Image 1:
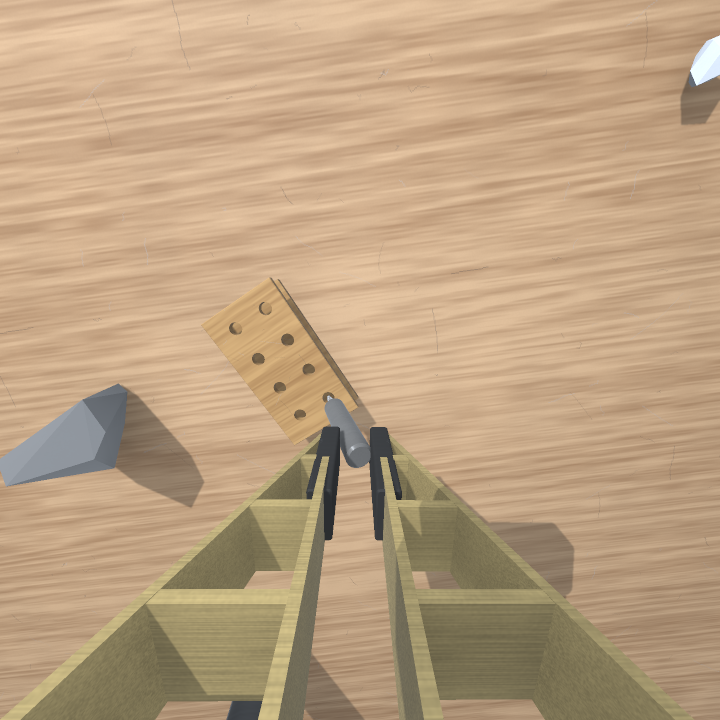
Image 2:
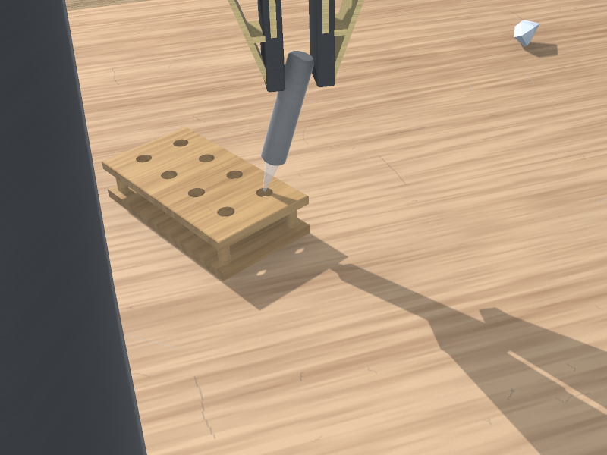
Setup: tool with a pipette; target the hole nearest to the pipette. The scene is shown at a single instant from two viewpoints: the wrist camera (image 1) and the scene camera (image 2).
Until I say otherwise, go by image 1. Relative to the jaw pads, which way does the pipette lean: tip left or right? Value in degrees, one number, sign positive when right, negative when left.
-17
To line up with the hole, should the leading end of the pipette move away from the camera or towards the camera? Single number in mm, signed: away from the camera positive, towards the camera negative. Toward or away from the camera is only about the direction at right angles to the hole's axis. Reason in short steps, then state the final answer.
Image 1: tip at (328, 396), hole at (328, 397)
Image 2: tip at (264, 190), hole at (264, 192)
Let g be the gap along the axis, d the offset away from image 1's camera, and s the offset to the right in image 1
s ≈ -0.2 mm
In image 1 it looks -0.8 mm out along the axis: 0.38 g + 0.92 d = -0.8
In image 2 it looks 0.8 mm out along the axis: 0.85 g - 0.53 d - 0.1 s = 0.8
Solving: g = 0.3 mm, d = -1.0 mm
So: +1.0
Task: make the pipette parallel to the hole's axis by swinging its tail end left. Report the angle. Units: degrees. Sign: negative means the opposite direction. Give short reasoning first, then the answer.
Tip at (328, 396)
50 mm back along its center line: (350, 438)
If it were straight, that would be at (316, 439)
The difference has a component of 32.5 px right
At about 2.29 px/mm, that's 32.5 / 2.29 = 14.2 mm
Its tail end leans asin(14.2 / 50) = 16° that way, so its tip points left
So: +16
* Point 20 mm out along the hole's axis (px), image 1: (324, 411)
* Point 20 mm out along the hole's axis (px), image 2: (261, 152)
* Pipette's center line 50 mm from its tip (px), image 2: (293, 87)
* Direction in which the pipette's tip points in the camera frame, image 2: [-0.26, 0.81, 0.53]
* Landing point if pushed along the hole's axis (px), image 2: (264, 191)
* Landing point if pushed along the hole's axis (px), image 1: (328, 396)
